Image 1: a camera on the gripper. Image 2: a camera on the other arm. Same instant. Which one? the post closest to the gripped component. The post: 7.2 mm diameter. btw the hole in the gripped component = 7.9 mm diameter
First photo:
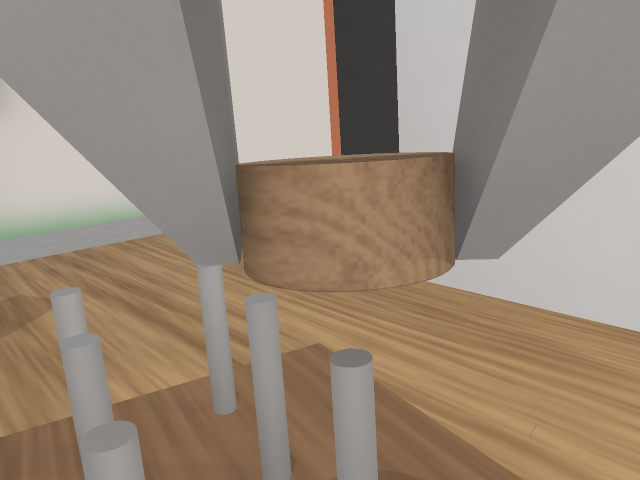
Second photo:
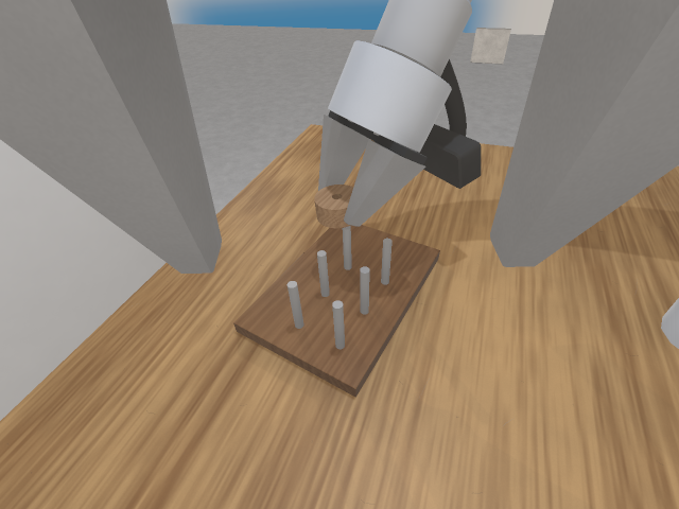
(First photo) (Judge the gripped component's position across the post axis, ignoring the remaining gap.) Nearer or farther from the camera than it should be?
farther
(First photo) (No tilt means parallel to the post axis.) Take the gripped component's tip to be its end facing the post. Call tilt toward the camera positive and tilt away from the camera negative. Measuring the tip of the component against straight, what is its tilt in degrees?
+2°
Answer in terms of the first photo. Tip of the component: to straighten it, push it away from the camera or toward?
Away
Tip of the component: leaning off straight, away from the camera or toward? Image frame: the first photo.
Toward
